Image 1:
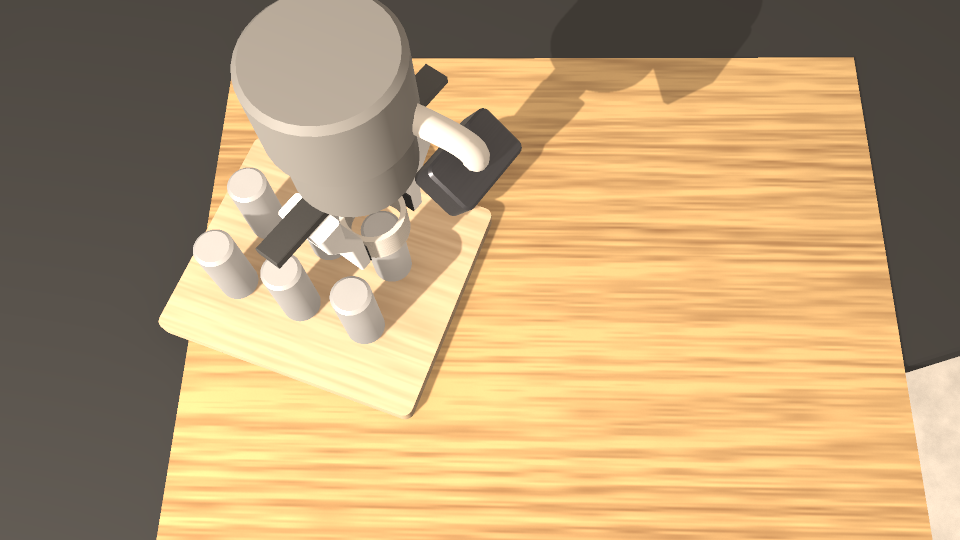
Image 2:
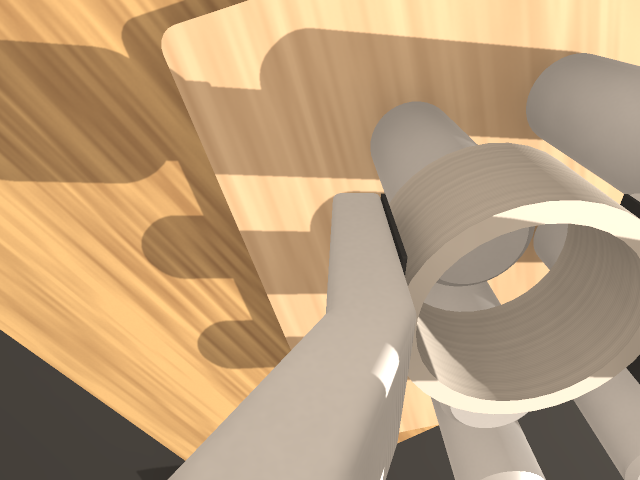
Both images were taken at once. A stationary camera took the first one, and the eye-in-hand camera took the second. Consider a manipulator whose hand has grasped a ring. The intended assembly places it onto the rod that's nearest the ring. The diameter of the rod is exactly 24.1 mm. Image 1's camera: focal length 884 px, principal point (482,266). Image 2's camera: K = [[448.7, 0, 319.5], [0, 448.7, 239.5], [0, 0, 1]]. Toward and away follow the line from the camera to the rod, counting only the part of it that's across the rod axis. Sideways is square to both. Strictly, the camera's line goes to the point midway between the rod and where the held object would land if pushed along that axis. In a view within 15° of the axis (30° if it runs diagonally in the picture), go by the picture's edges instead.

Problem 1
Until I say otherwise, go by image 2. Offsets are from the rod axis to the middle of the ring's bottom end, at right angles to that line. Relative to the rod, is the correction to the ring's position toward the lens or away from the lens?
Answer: Toward the lens
